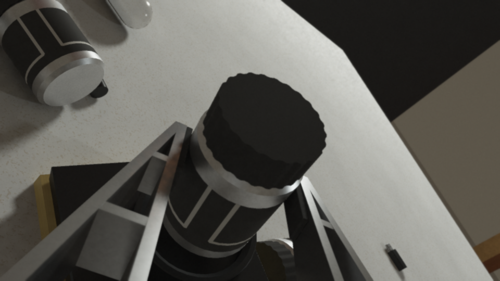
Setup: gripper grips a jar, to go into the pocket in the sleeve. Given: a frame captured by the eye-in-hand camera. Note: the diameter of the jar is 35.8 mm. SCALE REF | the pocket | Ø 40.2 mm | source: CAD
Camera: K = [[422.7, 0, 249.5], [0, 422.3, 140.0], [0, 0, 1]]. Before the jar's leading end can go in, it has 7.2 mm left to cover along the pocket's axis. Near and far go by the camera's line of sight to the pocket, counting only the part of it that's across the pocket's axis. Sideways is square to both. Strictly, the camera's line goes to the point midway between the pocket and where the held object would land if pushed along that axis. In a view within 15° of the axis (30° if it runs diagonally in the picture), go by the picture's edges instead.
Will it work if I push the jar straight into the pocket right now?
Yes. It's lined up and straight, so guide it straight in.
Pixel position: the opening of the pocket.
(199, 220)
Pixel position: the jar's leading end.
(206, 214)
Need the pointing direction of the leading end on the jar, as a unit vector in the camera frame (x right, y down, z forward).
[-0.42, 0.63, 0.66]
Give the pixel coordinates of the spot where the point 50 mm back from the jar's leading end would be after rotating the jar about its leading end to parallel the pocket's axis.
(267, 125)
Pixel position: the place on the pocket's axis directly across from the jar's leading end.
(205, 211)
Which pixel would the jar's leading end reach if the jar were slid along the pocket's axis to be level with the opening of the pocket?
(199, 224)
